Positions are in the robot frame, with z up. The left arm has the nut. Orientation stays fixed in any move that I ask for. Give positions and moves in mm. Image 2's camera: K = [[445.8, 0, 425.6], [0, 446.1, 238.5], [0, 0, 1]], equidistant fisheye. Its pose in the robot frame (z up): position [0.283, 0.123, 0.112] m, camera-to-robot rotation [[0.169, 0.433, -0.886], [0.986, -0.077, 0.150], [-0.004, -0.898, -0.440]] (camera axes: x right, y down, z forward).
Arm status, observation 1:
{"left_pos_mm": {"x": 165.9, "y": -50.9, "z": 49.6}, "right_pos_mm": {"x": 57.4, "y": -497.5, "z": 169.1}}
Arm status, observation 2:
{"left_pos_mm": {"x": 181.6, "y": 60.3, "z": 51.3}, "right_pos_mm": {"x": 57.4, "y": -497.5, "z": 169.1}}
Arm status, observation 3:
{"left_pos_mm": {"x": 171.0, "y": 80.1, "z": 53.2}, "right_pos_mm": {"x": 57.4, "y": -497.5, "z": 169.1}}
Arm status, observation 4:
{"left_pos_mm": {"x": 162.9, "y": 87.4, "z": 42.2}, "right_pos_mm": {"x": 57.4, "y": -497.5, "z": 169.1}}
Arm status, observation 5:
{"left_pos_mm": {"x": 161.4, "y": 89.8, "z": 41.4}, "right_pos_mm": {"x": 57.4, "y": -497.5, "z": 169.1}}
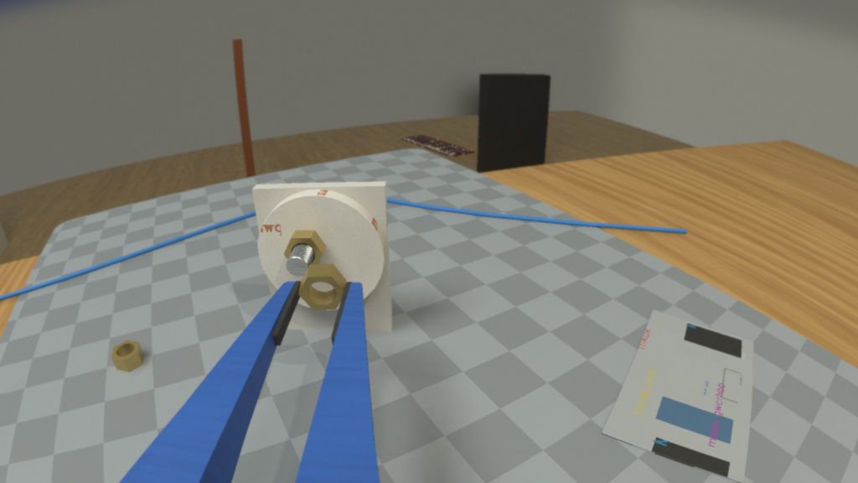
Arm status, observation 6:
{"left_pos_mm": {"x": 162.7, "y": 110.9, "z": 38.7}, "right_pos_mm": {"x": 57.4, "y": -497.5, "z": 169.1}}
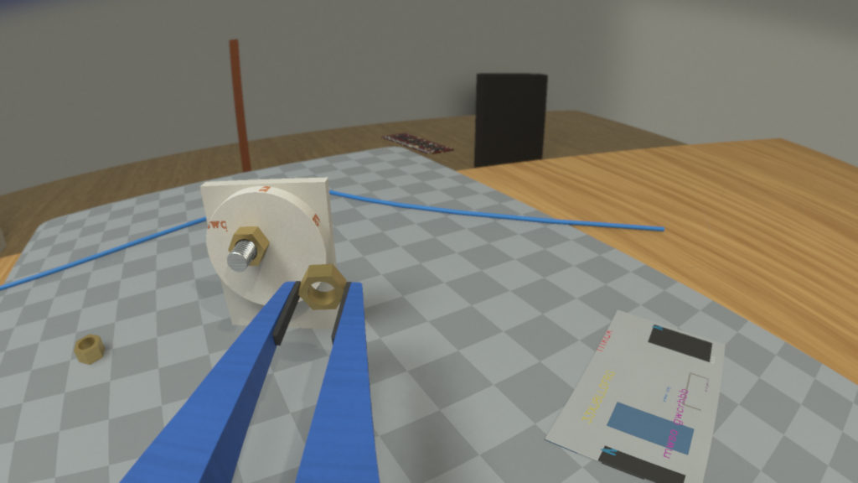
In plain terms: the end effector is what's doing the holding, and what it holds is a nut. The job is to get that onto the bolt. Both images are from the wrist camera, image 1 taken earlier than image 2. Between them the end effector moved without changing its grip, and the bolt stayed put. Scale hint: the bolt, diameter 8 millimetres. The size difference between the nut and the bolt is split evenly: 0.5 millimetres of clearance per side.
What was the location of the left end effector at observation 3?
{"x": 171.0, "y": 80.1, "z": 53.2}
